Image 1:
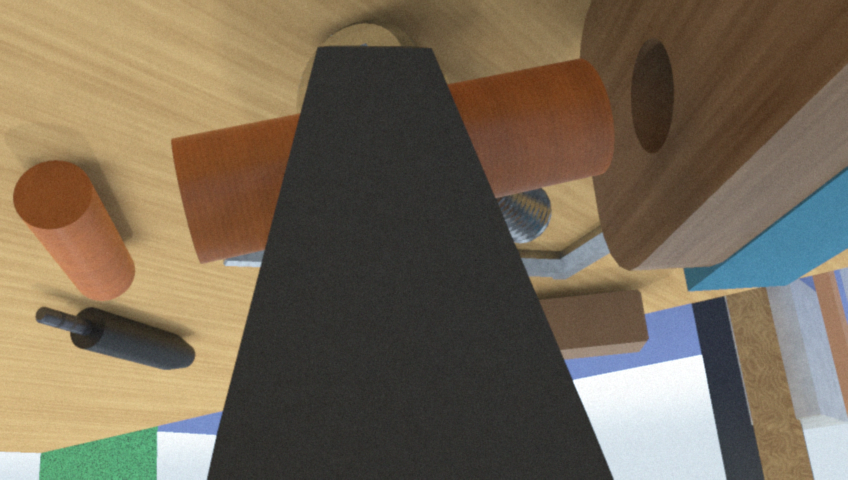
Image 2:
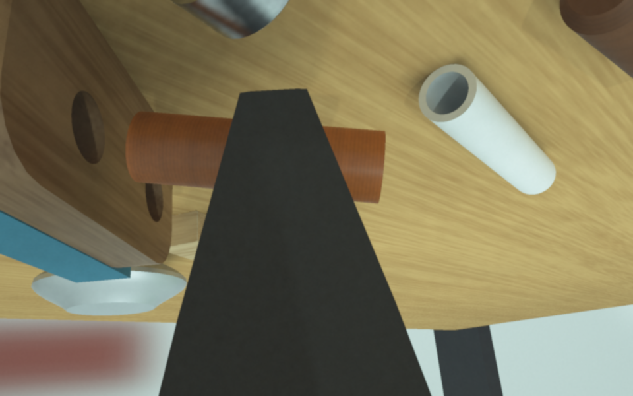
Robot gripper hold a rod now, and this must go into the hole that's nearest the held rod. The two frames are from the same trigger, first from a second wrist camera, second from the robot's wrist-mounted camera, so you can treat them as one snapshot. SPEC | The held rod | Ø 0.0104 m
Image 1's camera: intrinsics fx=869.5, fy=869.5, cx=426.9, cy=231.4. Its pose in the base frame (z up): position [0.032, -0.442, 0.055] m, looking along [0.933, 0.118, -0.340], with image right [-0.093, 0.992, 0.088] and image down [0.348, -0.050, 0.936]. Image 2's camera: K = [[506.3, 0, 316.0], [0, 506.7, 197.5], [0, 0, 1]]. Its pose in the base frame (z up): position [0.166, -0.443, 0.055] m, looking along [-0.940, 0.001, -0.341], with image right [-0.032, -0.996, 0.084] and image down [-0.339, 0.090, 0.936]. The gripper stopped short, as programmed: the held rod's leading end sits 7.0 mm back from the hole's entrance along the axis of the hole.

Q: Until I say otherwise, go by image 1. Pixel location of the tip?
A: (587, 117)
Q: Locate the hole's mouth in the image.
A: (651, 96)
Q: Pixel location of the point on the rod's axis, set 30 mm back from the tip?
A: (250, 188)
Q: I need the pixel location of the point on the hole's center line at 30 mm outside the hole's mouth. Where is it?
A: (324, 107)
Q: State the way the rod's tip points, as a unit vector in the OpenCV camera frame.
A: [0.96, -0.22, 0.19]
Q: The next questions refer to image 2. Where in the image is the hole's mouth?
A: (89, 127)
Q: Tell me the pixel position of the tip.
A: (141, 146)
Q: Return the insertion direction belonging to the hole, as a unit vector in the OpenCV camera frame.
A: [-1.00, 0.09, 0.00]
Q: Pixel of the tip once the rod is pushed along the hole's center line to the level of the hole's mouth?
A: (93, 151)
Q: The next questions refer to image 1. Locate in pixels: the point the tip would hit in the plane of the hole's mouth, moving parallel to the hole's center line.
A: (663, 114)
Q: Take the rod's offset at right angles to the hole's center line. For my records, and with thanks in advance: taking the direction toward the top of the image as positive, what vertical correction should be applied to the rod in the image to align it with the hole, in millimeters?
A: +1.7 mm
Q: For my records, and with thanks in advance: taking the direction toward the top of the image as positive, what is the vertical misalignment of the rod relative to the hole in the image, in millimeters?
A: -1.7 mm
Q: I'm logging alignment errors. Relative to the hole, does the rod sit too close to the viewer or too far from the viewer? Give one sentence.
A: It sits too close to the viewer.
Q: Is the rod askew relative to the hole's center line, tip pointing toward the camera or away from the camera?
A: away
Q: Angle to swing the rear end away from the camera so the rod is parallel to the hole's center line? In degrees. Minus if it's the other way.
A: 5.6
